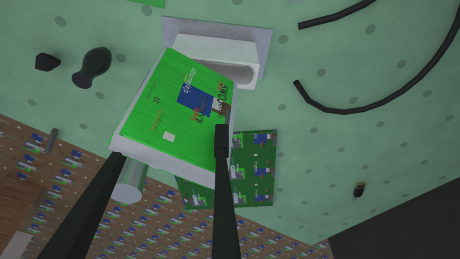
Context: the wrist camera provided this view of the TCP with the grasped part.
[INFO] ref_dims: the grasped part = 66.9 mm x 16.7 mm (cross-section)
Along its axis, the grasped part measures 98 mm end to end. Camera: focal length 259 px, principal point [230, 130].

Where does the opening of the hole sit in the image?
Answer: [214, 73]

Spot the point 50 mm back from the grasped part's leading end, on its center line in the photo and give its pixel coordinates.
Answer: [186, 110]

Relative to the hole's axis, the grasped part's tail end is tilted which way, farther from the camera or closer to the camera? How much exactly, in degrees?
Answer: Farther, 3°

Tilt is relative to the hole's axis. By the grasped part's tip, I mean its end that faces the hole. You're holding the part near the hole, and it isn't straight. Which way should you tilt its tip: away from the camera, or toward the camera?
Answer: away

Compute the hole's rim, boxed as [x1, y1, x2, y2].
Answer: [173, 60, 253, 85]

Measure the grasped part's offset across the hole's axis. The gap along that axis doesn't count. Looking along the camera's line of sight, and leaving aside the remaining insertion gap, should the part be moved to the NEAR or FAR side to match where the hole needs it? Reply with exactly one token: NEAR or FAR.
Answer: FAR

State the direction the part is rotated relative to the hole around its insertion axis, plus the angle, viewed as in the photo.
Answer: clockwise, 23°

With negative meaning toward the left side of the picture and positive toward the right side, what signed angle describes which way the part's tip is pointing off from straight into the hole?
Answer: +4°

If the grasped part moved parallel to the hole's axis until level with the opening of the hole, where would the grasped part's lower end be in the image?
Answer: [199, 69]

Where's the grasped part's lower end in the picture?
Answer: [198, 72]

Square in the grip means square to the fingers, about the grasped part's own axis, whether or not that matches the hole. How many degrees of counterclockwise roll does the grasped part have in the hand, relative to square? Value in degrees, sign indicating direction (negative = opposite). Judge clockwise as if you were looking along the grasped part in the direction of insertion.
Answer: -28

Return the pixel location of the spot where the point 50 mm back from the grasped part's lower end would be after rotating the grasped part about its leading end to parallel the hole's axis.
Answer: [192, 108]

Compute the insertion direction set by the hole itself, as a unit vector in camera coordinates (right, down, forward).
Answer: [-0.01, -0.66, 0.75]

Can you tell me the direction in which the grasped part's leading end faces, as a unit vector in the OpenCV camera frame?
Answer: [0.07, -0.68, 0.73]

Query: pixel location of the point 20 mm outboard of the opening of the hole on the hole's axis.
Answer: [212, 85]

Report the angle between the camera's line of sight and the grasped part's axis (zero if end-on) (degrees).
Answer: 33°
